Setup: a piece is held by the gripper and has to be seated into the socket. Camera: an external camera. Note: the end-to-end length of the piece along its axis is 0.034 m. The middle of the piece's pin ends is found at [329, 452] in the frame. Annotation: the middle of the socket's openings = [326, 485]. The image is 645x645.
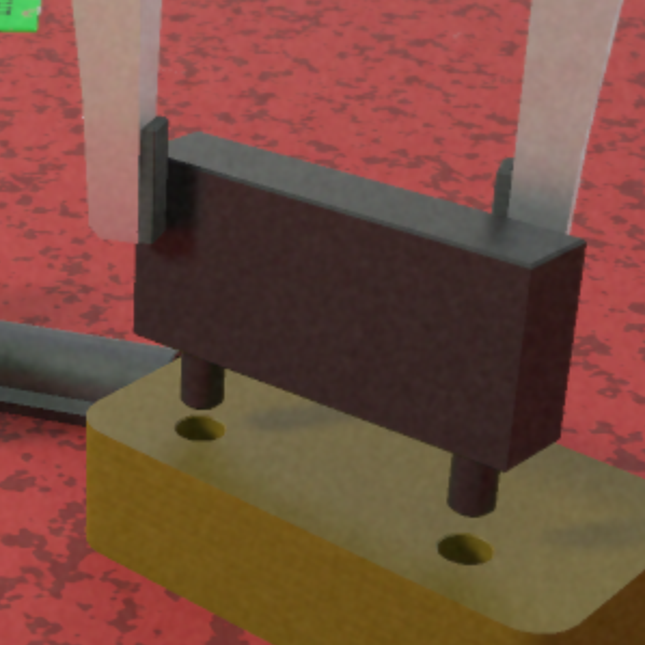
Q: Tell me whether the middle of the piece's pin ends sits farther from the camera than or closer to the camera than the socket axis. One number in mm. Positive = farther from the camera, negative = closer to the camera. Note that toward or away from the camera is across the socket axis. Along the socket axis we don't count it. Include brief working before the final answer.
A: Bottom at [329, 452], socket at [326, 485]
Gap along the axis ≈ 4.9 mm
Pushed straight in, it lands at [326, 485]
Its miss has a component of 0.3 px closer to the camera
Scale that way ≈ 4.15 px/mm
Offset = 0.3 / 4.15 = 0.1 mm
=> -0.1
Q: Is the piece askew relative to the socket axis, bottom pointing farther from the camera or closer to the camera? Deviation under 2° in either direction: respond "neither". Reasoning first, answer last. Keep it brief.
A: If it were straight, the piece would be seen about 59° from end-on
It's seen about 63° from end-on
Its tail end leans 63 - 59 = 4° farther from the camera, so its bottom points closer to the camera
=> Closer
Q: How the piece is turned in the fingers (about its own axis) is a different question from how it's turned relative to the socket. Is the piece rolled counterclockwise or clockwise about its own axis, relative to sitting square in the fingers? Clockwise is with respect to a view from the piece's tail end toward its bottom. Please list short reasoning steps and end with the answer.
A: Across its bottom, its midline runs from [185, 396] to [490, 516]
Square in the fingers, that would run from [150, 422] to [519, 484]
So it's rolled about 23° clockwise
=> Clockwise
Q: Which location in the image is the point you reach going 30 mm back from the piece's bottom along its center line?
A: [346, 226]
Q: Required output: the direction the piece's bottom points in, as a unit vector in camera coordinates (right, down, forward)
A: [-0.01, 0.89, 0.45]
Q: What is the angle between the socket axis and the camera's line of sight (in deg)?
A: 58°
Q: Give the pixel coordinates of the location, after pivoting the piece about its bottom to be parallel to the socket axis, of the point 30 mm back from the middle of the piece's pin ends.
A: [346, 233]
